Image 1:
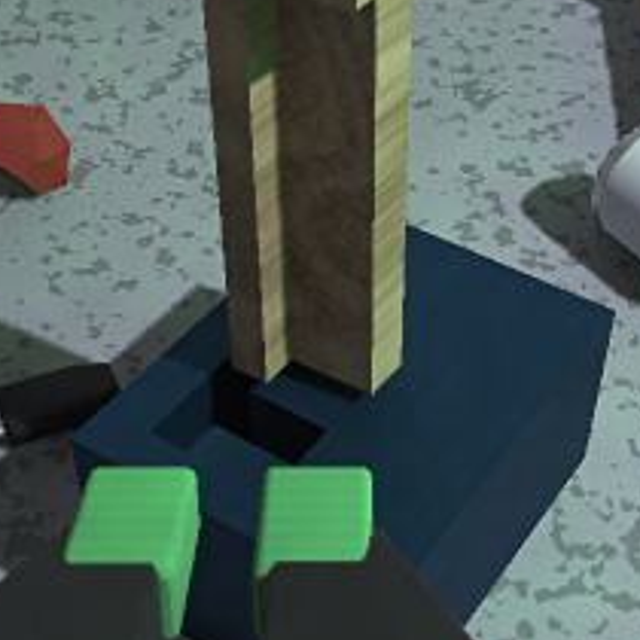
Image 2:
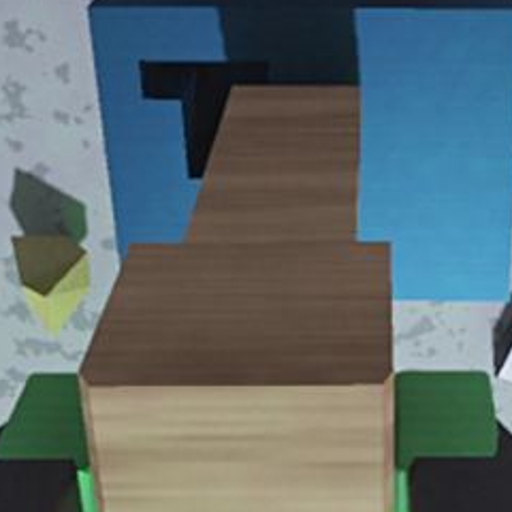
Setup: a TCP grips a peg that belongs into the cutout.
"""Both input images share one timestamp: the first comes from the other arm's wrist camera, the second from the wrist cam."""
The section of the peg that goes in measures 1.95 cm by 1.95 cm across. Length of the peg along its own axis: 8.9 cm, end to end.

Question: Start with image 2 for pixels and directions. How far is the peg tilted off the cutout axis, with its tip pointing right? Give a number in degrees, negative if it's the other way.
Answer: -1
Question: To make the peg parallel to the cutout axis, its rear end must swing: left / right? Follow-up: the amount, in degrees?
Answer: Left, 1°
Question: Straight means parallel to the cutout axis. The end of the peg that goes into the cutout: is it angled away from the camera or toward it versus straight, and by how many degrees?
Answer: Away from the camera, 3°
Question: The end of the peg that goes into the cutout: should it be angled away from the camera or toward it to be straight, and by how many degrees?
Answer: Toward the camera, 3°
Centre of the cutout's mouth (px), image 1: [252, 417]
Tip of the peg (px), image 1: [328, 356]
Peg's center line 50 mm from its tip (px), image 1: [323, 36]
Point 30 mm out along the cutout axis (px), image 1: [243, 249]
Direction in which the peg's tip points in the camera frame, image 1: [-0.01, 0.75, 0.66]
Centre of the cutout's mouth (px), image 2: [208, 121]
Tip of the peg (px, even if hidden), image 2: [299, 145]
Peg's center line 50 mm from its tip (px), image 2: [275, 297]
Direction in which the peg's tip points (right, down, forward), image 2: [-0.01, -0.46, 0.89]
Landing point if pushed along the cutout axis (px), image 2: [300, 140]
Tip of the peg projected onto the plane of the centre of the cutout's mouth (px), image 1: [328, 366]
